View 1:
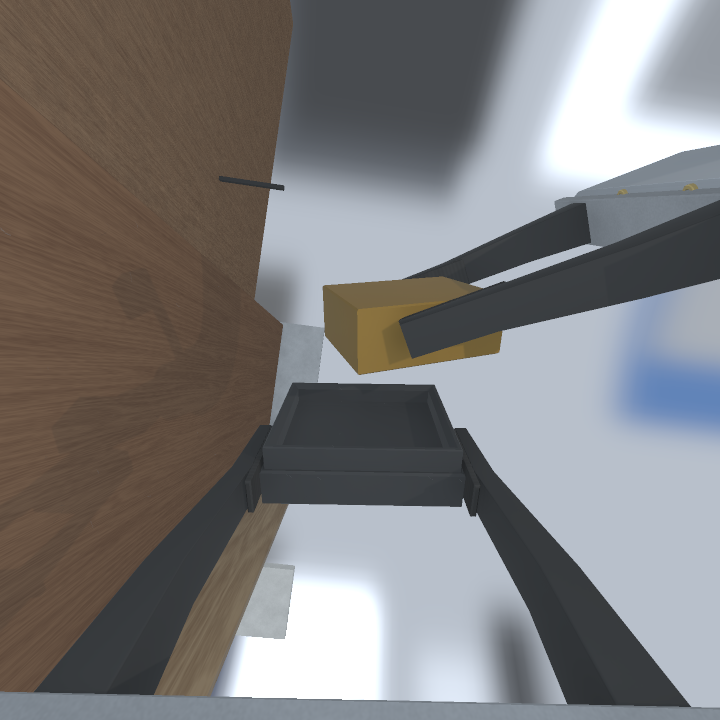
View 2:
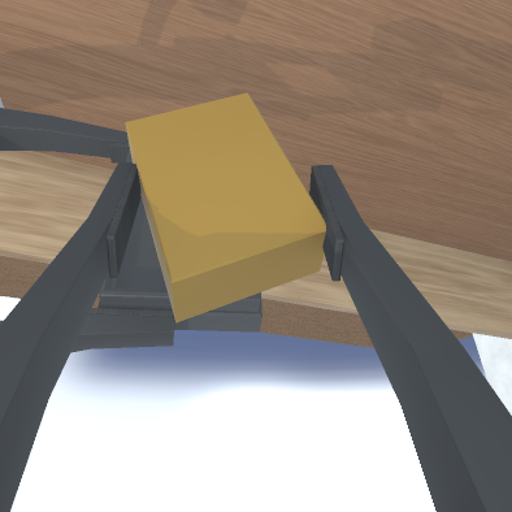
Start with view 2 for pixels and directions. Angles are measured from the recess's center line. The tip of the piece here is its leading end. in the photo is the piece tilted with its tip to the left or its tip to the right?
right

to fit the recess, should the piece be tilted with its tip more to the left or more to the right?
left

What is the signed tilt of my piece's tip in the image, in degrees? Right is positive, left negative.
2°

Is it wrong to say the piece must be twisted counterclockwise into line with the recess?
Yes

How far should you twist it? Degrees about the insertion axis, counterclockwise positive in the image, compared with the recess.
-20

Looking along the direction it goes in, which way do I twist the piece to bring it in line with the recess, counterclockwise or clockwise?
Twist it 20° clockwise.

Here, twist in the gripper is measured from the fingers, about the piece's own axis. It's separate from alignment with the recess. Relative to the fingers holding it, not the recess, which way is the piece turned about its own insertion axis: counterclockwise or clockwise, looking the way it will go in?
Counterclockwise

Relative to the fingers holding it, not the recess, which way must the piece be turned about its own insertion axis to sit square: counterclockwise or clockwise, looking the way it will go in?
Clockwise

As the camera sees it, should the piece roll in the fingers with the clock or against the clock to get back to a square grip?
with the clock

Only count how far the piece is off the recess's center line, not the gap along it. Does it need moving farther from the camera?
Yes.

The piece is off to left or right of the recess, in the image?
Right
